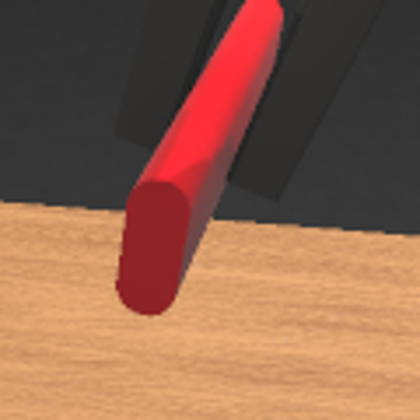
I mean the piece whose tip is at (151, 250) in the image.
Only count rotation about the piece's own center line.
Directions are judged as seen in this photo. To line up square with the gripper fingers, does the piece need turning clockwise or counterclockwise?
clockwise
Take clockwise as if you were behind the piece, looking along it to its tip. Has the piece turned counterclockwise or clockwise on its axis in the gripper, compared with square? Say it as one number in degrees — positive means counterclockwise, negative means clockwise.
-12
